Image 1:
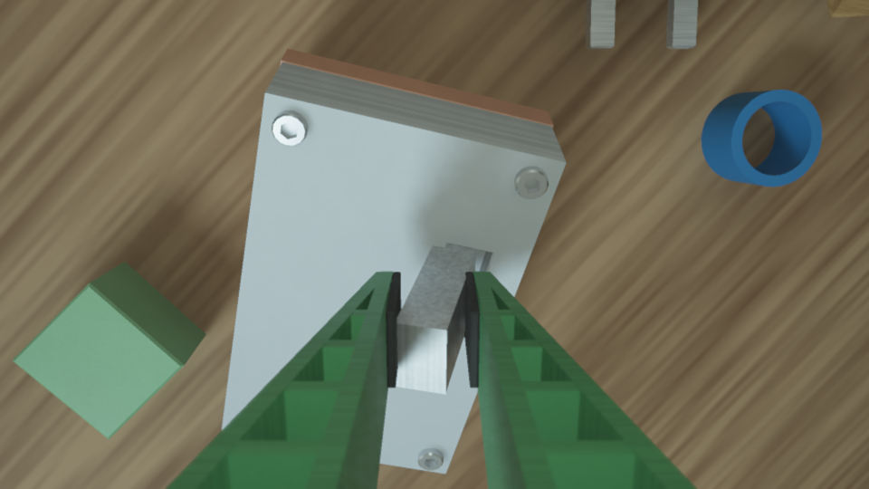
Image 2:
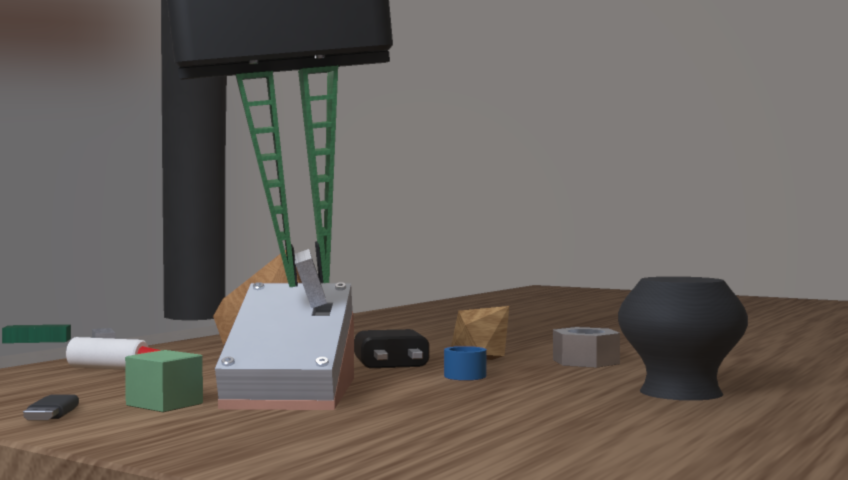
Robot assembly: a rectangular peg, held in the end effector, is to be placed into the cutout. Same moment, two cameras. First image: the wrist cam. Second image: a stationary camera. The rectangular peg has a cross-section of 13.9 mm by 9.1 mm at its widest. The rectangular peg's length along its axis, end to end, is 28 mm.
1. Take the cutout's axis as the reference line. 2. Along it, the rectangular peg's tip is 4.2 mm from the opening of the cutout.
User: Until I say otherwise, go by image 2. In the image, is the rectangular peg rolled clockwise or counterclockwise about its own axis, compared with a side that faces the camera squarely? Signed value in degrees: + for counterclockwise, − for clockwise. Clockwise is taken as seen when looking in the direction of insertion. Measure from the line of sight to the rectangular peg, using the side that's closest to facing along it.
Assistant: -2
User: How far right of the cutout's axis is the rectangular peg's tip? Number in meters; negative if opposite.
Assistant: -0.0021
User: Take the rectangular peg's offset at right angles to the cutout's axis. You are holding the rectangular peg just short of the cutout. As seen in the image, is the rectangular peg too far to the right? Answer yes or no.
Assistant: No
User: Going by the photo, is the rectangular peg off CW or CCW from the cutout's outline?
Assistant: It's off 14° CCW.
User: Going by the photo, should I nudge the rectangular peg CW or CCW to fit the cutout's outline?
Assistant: Nudge it 14° CW.
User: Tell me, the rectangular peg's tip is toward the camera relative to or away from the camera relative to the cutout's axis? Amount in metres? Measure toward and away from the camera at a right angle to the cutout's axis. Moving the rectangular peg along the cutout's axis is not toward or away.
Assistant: away, 0.0026 m
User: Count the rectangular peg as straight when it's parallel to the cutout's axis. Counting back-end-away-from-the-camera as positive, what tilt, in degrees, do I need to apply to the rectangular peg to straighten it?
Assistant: -2 degrees
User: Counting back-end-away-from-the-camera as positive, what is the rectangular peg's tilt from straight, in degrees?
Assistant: 2 degrees
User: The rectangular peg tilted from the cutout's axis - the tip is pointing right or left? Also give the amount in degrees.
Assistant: right, 14°
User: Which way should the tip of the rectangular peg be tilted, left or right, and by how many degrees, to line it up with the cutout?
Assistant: Left, 14 degrees
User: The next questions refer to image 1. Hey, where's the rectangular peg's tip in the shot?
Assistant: (453, 277)
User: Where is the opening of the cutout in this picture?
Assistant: (461, 276)
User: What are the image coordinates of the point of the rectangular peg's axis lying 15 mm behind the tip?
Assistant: (437, 317)
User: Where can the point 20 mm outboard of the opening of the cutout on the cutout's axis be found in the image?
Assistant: (465, 336)
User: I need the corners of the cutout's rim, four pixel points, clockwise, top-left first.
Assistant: (447, 244), (492, 253), (473, 307), (430, 299)
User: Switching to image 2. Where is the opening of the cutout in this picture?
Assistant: (322, 309)
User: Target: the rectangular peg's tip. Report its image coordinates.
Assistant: (317, 300)
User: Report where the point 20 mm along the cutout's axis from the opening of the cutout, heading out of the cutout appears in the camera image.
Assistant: (320, 277)
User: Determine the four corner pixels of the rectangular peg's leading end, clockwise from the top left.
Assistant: (308, 298), (324, 293), (327, 303), (311, 308)
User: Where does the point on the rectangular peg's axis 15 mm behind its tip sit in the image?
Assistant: (309, 277)
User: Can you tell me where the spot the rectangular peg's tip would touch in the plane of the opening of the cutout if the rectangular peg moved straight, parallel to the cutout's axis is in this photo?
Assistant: (318, 307)
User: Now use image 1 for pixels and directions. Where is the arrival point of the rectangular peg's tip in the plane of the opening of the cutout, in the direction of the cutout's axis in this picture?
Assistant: (452, 266)
